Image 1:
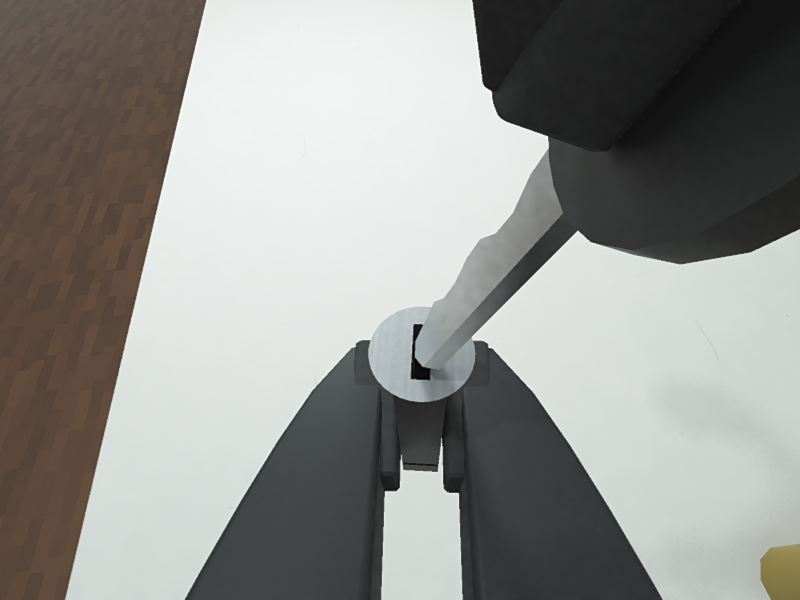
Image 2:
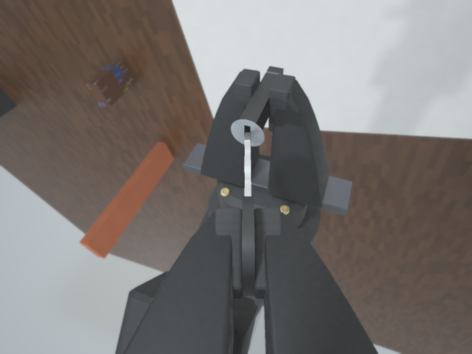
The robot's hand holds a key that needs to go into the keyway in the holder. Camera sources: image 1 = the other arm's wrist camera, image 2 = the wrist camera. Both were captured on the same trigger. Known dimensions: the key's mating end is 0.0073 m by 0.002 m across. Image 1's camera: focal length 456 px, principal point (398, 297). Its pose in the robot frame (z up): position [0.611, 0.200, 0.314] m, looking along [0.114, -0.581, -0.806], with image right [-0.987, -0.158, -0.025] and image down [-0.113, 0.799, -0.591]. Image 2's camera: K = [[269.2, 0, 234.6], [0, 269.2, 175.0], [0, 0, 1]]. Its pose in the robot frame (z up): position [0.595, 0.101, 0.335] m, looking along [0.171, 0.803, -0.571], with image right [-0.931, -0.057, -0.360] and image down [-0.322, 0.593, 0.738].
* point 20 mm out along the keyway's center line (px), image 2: (226, 173)

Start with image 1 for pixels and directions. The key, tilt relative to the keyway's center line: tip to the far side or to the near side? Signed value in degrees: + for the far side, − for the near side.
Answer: 1.2

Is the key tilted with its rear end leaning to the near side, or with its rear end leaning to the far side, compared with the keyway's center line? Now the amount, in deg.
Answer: near side, 1.2°
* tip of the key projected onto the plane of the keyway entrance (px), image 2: (247, 133)
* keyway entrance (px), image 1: (421, 351)
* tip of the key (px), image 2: (247, 134)
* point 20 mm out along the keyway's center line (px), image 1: (421, 246)
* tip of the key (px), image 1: (422, 350)
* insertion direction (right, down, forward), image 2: [0.37, -0.76, 0.54]
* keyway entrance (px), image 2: (247, 133)

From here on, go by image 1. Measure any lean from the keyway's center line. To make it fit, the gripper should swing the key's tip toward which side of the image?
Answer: Right

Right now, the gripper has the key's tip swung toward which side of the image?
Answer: Left

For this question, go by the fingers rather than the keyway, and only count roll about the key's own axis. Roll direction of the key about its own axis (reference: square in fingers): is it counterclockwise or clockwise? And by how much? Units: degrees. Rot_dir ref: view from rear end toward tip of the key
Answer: 0.0°
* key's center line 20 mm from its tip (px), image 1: (502, 256)
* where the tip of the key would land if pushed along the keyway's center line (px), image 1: (422, 352)
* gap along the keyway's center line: 0 mm

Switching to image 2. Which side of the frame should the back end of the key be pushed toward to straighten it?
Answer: Left

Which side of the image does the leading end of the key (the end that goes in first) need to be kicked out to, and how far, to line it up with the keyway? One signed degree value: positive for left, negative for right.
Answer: -19.6°
